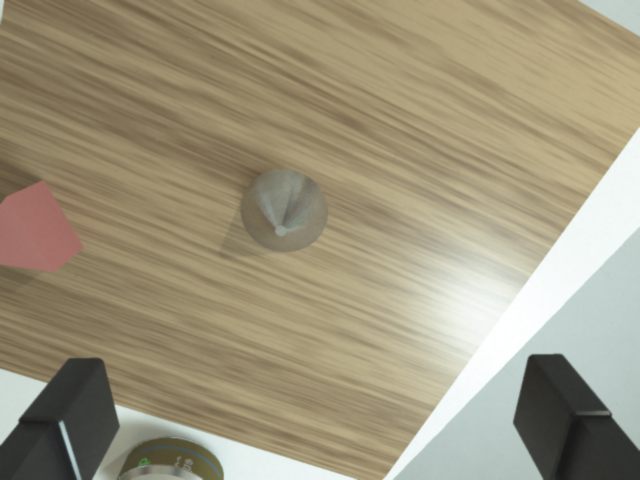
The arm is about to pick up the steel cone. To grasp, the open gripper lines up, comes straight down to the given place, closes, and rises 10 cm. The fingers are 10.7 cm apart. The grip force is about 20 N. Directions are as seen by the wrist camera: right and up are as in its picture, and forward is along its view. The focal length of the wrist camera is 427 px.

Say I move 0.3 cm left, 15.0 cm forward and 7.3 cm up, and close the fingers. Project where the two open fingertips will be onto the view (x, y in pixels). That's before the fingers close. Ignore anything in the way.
(226, 187) and (400, 186)

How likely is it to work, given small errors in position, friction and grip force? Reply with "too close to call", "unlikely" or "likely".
unlikely

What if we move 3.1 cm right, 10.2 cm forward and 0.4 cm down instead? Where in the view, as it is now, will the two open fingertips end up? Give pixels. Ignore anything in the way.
(273, 328) and (485, 327)
